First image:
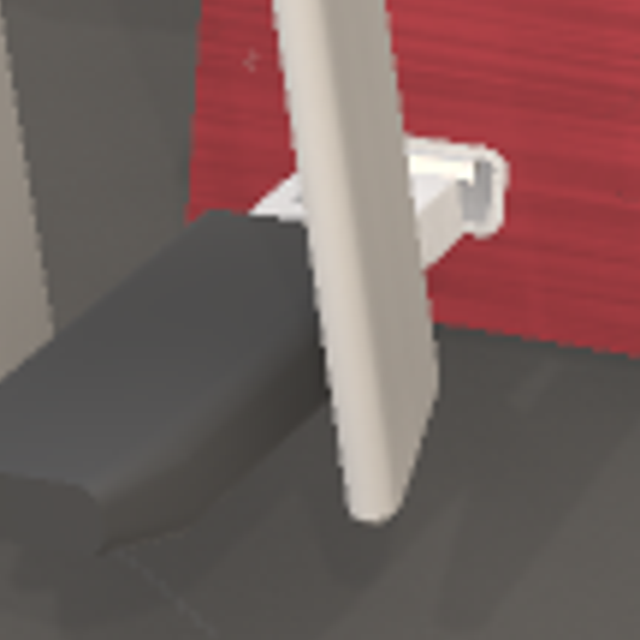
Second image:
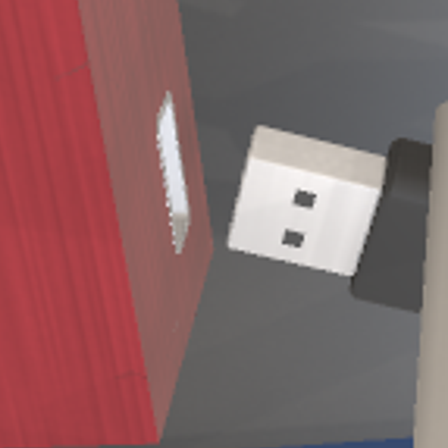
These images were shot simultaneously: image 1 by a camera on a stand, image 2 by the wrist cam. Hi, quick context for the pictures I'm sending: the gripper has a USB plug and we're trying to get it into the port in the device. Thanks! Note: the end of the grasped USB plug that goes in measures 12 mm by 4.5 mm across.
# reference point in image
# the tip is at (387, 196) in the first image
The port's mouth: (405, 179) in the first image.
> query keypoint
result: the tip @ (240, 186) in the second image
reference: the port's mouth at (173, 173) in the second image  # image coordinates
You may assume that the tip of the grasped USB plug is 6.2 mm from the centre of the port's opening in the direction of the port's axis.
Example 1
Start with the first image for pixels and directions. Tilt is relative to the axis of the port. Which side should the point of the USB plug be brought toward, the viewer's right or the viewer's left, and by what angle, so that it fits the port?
The viewer's left, 17°

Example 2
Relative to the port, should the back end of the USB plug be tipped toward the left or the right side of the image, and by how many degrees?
Toward the right side, 17 degrees

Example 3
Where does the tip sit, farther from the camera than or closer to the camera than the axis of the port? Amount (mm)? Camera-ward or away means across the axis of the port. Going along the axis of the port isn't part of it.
2 mm closer

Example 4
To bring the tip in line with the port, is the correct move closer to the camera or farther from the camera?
farther

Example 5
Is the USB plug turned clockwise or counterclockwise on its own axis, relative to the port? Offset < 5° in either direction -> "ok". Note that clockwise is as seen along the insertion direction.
counterclockwise

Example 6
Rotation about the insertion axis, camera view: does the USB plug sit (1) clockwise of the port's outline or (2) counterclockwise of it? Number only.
2

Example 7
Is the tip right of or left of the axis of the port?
left

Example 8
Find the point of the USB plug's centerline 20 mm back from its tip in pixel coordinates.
(250, 316)

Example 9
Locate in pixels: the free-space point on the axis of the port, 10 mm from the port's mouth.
(381, 247)

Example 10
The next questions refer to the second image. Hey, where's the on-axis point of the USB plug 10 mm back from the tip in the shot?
(349, 213)

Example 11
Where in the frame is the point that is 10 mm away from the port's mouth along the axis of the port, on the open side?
(284, 171)

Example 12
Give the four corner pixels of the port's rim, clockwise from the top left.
(169, 99), (187, 216), (177, 247), (158, 127)

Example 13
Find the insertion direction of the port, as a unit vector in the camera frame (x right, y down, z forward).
[-1.00, 0.02, -0.06]

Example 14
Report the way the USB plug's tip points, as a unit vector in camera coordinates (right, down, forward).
[-0.95, -0.24, -0.21]

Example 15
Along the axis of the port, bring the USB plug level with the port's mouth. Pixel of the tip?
(170, 188)

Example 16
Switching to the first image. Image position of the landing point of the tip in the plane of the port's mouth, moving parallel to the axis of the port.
(401, 154)

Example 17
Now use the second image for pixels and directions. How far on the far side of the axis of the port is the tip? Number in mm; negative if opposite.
-1

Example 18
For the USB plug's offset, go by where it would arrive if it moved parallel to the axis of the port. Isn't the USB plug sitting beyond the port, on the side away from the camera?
No
